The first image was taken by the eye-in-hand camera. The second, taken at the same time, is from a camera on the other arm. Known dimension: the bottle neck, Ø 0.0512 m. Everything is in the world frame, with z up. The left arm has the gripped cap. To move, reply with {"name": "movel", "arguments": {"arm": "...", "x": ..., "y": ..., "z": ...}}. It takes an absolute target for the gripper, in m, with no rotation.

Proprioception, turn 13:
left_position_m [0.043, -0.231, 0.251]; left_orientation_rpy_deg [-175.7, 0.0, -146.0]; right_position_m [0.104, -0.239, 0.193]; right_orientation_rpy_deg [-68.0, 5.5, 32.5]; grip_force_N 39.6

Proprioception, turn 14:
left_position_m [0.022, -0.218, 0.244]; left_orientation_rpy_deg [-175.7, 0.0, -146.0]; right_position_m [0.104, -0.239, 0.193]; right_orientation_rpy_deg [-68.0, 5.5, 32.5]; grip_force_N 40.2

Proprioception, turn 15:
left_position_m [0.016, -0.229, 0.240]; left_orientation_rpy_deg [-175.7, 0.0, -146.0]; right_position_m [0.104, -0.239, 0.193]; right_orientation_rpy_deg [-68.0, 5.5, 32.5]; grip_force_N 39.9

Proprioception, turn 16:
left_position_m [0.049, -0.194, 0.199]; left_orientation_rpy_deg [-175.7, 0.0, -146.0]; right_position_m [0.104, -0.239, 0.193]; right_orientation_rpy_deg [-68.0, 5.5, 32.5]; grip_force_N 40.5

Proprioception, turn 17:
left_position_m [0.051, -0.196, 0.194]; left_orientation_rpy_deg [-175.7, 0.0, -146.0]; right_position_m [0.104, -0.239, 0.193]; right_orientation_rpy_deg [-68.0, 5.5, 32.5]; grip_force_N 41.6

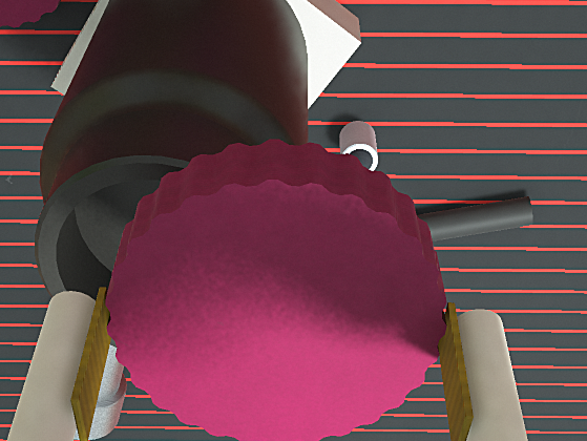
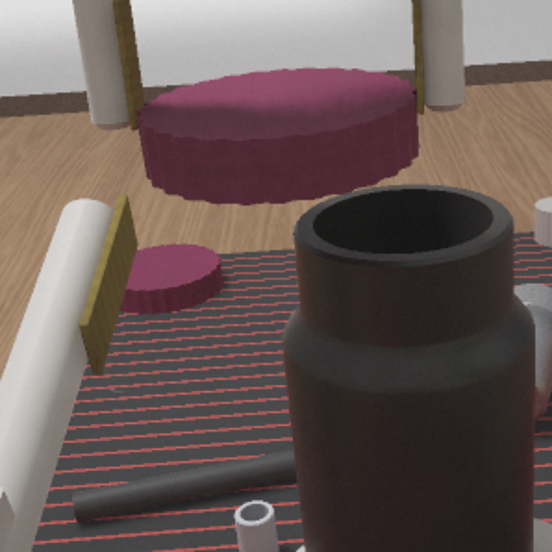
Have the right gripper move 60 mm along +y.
{"name": "movel", "arguments": {"arm": "right", "x": 0.104, "y": -0.179, "z": 0.193}}
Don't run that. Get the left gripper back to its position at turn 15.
{"name": "movel", "arguments": {"arm": "left", "x": 0.016, "y": -0.229, "z": 0.240}}
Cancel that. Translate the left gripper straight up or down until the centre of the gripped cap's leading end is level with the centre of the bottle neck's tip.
{"name": "movel", "arguments": {"arm": "left", "x": 0.051, "y": -0.196, "z": 0.174}}
